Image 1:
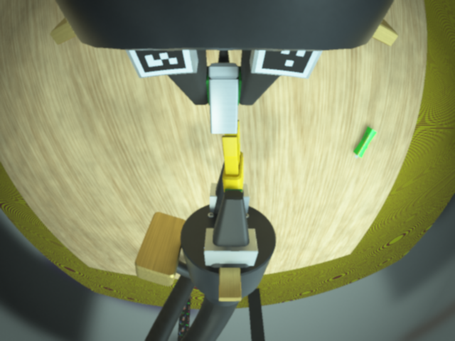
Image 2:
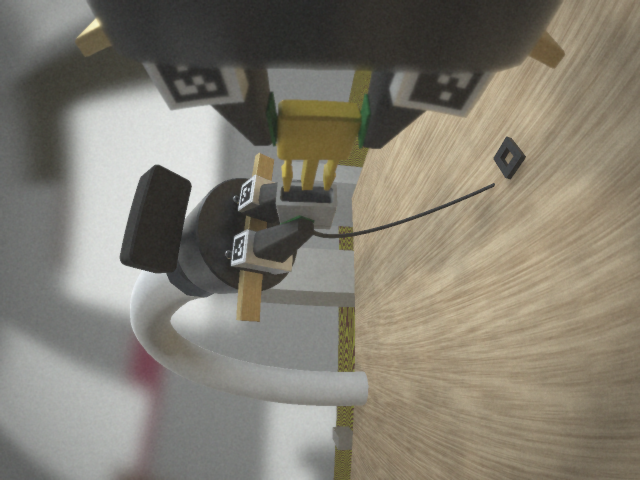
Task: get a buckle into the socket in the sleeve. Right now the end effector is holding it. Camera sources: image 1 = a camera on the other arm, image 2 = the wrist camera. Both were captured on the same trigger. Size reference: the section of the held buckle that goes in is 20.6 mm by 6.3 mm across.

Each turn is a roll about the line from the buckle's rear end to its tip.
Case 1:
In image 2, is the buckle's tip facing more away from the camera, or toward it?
away
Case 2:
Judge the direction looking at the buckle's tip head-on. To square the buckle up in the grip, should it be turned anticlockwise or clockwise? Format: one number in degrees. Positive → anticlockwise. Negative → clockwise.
8
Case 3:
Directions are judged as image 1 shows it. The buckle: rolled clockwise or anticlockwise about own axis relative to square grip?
clockwise
